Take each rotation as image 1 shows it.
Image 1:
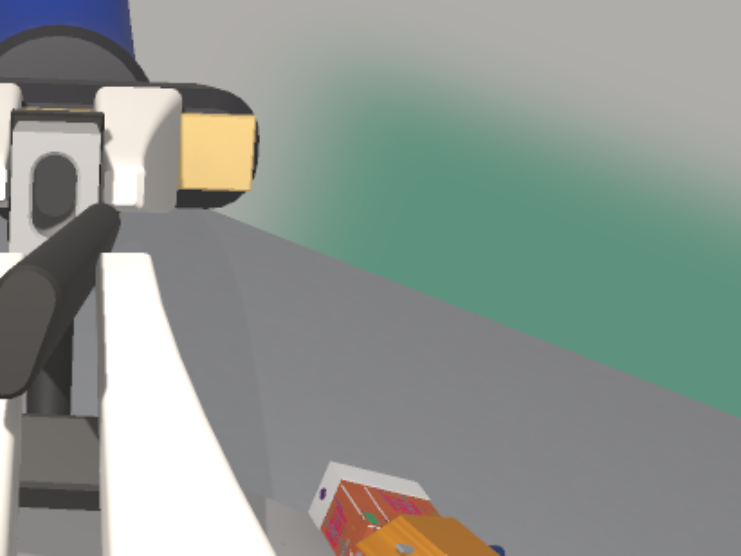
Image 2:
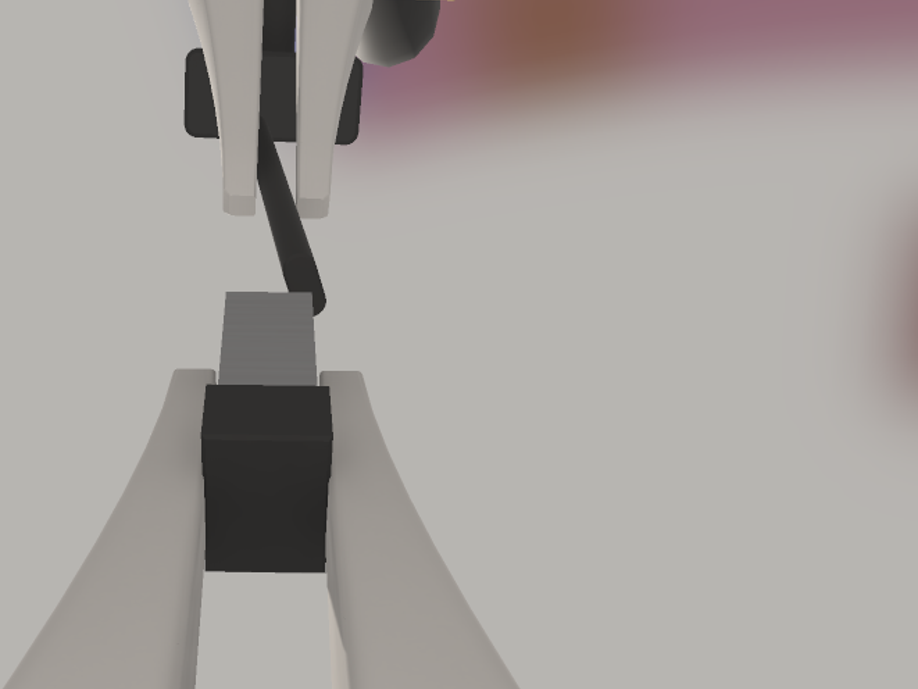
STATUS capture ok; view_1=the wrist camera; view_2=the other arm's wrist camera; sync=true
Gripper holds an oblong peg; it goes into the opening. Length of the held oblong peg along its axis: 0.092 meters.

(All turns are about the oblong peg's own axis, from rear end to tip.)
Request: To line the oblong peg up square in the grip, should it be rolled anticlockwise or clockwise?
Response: anticlockwise

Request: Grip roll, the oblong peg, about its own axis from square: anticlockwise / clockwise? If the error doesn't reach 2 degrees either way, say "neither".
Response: clockwise
